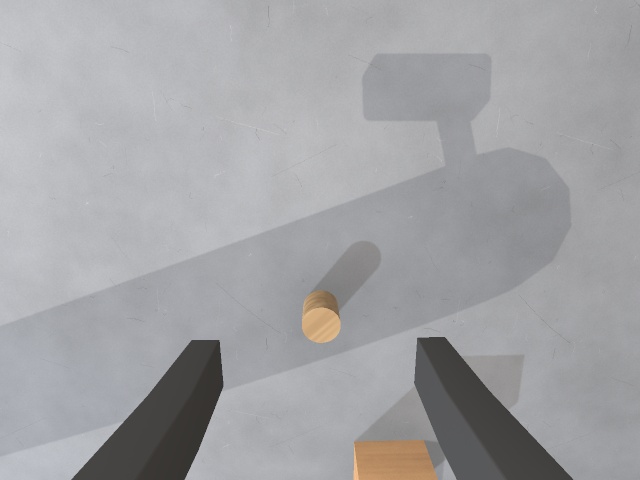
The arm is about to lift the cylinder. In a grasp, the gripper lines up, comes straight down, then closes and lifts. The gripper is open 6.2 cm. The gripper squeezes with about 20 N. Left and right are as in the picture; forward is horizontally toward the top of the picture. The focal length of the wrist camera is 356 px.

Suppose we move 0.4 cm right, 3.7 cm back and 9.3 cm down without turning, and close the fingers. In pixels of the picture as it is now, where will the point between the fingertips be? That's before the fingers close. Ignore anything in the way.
(324, 324)

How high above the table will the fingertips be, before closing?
1.6 cm

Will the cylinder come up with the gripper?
Yes

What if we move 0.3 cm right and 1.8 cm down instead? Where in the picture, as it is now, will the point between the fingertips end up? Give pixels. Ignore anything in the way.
(327, 333)

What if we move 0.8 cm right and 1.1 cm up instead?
(348, 385)
